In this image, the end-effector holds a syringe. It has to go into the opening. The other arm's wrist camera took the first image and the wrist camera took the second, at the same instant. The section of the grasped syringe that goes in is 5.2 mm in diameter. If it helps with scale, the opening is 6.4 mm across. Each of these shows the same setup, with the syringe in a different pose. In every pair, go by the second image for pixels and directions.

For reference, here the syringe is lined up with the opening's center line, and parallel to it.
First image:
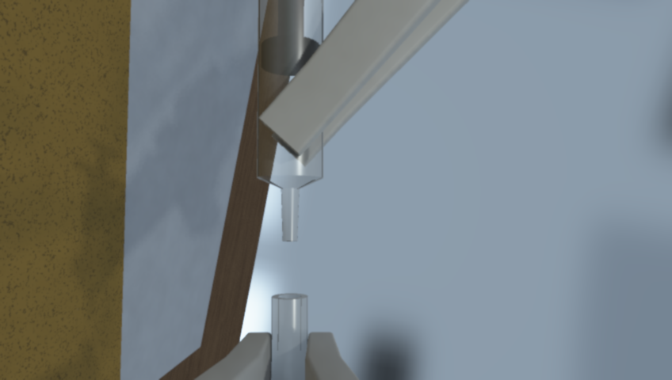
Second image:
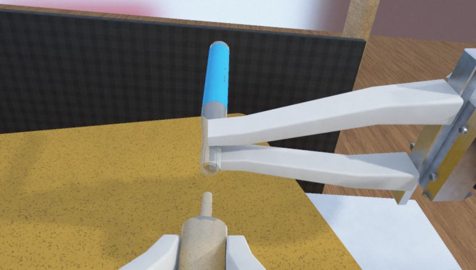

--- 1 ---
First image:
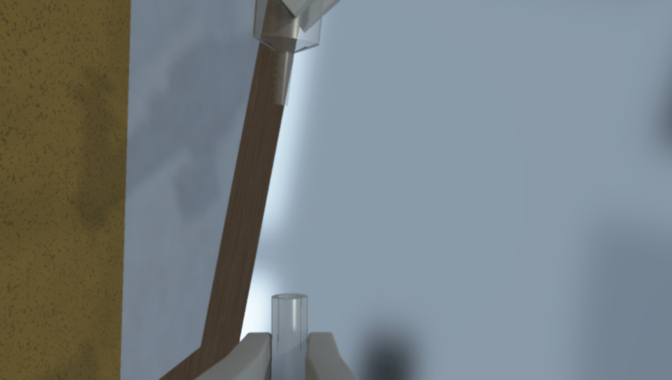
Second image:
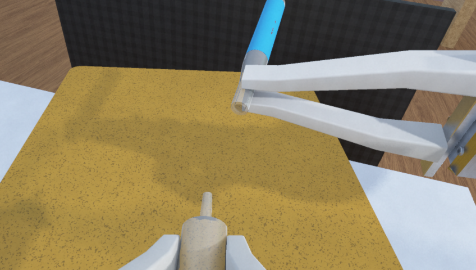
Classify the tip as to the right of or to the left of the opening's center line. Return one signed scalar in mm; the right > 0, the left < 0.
-1

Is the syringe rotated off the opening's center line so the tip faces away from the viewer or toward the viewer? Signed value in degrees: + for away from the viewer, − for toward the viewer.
10

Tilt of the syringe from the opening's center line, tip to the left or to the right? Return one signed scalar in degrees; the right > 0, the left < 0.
-12

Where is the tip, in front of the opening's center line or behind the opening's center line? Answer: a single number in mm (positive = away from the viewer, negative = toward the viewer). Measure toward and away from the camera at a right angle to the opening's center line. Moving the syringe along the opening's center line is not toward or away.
3

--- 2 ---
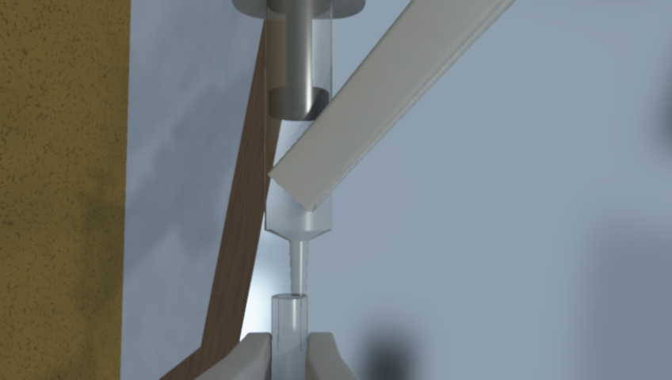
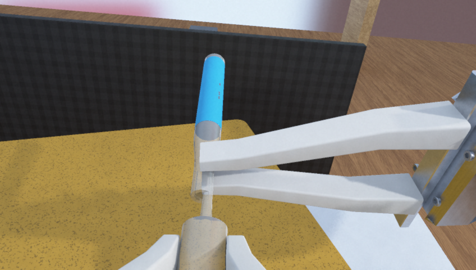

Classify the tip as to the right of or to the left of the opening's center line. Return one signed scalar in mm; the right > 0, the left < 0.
3

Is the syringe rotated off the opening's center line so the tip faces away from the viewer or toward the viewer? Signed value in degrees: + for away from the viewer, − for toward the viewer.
0

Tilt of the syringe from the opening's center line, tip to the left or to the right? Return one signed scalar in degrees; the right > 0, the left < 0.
0

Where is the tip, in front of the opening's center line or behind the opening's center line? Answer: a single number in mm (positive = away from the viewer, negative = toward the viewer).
-3

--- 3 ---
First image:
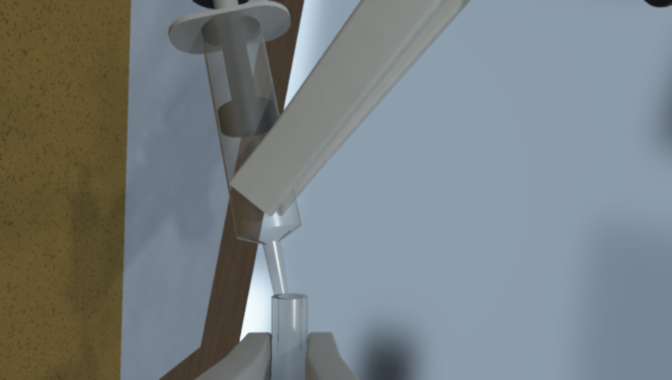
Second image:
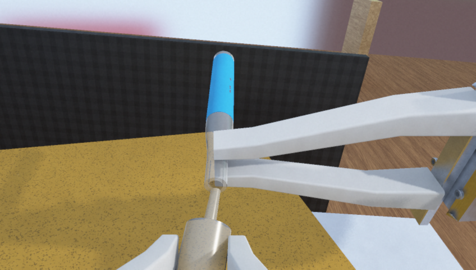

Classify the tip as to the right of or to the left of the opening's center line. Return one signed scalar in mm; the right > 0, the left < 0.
0

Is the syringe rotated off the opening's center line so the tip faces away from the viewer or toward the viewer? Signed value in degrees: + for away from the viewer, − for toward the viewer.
-13

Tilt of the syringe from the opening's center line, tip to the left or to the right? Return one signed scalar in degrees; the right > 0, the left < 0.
6

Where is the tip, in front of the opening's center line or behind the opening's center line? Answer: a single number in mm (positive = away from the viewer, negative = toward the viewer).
2

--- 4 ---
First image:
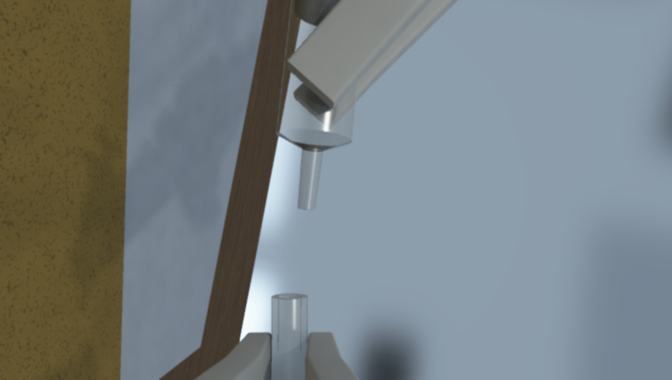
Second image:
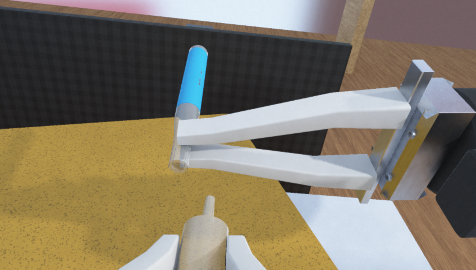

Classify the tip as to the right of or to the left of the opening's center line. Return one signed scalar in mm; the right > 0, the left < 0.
17

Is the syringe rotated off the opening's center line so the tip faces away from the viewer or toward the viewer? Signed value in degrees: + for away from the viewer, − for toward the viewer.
6

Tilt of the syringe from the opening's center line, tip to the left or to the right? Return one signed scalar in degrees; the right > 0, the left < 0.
3

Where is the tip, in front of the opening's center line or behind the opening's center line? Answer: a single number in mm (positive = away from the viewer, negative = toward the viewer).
-8
